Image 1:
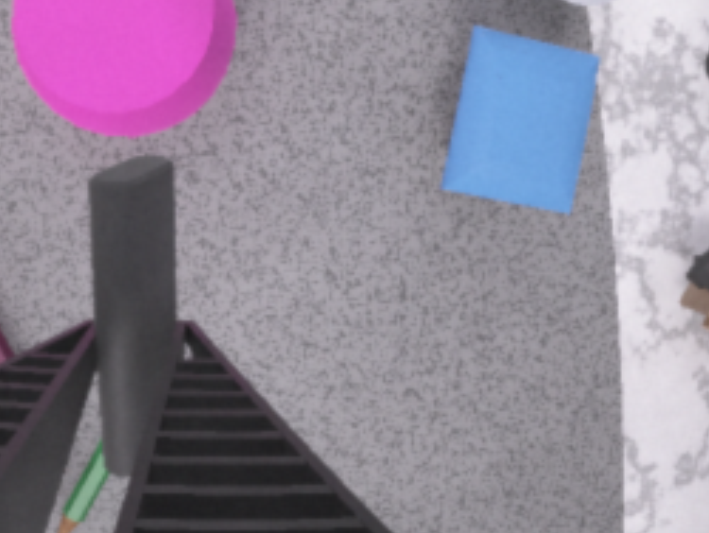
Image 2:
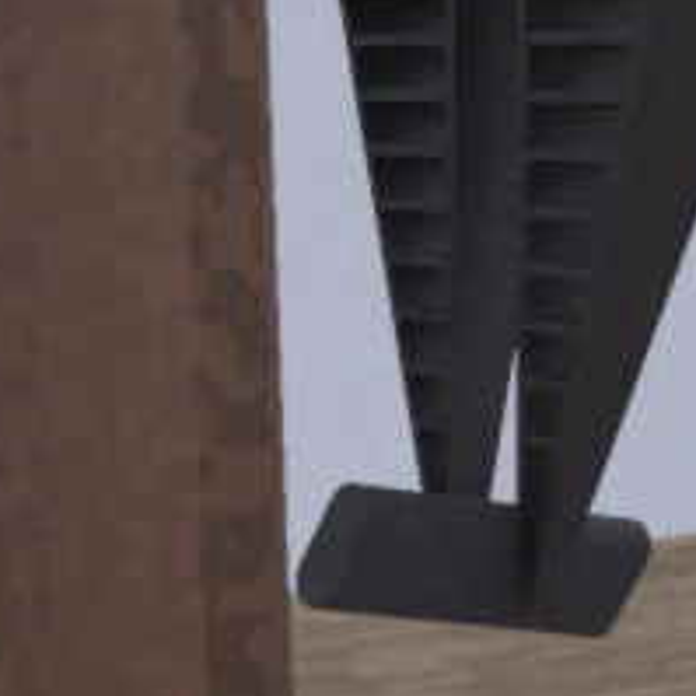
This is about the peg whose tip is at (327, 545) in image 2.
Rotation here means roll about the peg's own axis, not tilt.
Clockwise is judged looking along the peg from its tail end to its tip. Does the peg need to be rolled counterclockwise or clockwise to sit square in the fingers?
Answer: Clockwise
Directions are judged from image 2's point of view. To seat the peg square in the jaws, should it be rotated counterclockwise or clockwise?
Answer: Counterclockwise
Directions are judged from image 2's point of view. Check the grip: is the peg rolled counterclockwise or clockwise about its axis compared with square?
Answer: Clockwise
